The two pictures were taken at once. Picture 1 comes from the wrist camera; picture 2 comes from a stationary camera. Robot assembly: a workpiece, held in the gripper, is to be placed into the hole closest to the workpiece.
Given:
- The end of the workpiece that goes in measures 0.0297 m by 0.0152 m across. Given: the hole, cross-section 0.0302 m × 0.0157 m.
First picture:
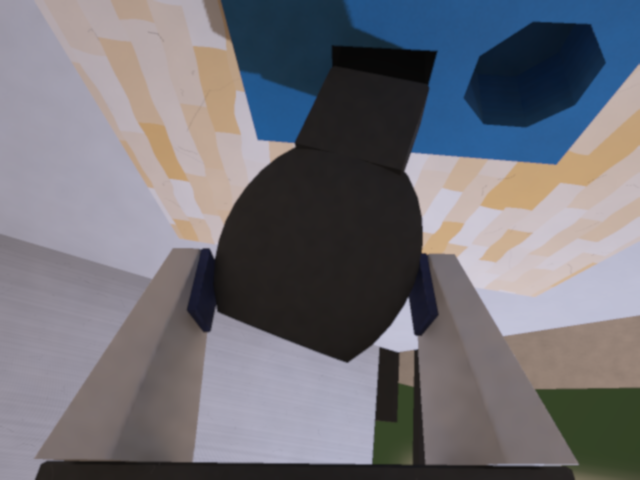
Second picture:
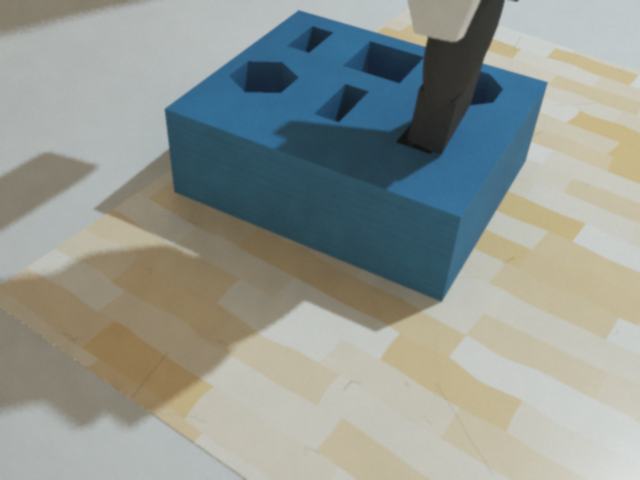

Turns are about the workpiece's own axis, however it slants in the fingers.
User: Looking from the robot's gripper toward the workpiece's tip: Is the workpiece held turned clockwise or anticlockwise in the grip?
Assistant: Anticlockwise

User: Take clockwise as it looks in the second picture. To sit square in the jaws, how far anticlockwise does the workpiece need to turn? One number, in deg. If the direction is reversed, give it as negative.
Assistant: -7

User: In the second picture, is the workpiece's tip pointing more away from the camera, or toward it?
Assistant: Away

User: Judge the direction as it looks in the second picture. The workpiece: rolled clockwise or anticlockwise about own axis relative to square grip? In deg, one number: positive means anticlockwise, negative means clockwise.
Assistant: 7
